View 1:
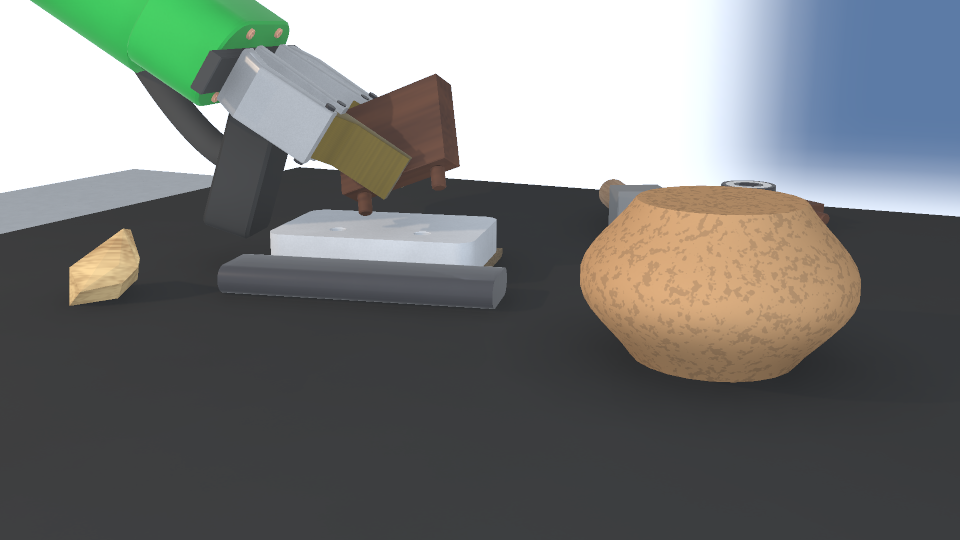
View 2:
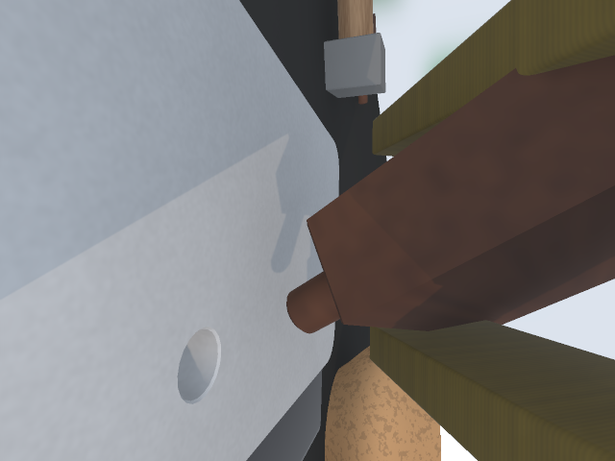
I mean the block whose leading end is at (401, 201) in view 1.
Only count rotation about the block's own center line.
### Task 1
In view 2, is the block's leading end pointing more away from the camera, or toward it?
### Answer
away
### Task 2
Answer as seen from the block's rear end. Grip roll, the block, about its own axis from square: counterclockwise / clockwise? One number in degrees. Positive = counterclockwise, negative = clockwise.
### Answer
-15
